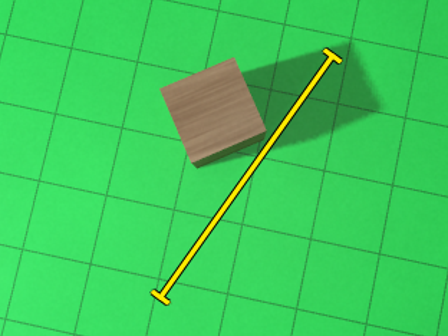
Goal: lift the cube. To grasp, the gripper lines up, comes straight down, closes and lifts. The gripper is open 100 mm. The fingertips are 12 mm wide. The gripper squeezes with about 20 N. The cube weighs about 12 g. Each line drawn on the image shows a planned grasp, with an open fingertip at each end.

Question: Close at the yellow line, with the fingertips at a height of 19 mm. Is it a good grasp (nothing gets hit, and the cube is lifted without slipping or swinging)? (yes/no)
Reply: no
